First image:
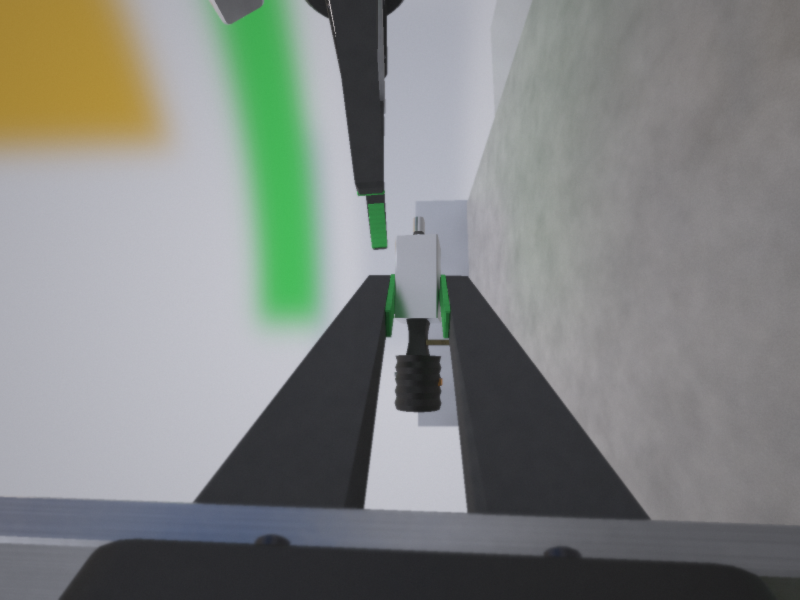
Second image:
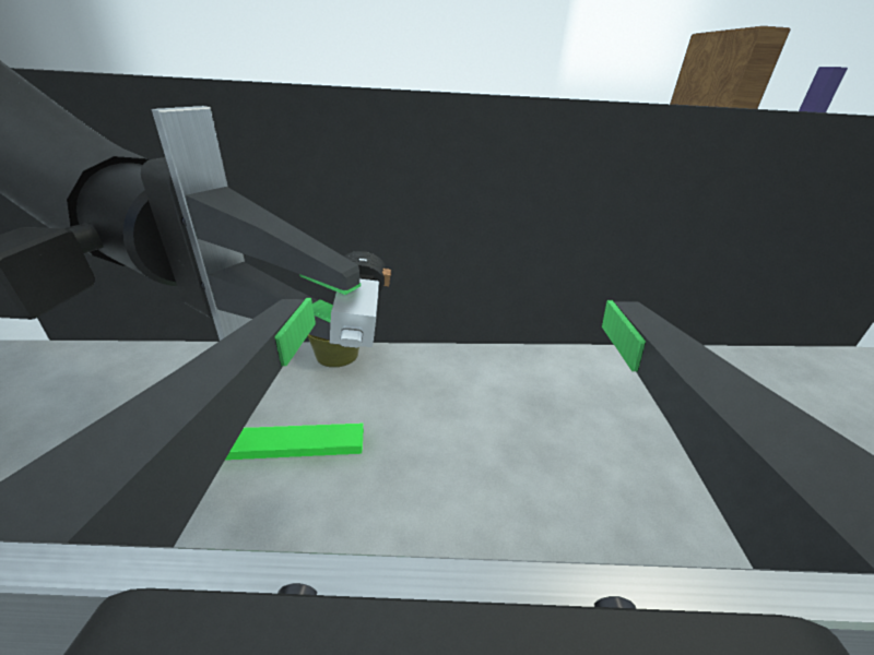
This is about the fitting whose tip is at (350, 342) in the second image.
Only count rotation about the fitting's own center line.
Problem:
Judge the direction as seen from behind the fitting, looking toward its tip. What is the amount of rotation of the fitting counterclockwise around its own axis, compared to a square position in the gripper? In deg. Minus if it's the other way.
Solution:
8
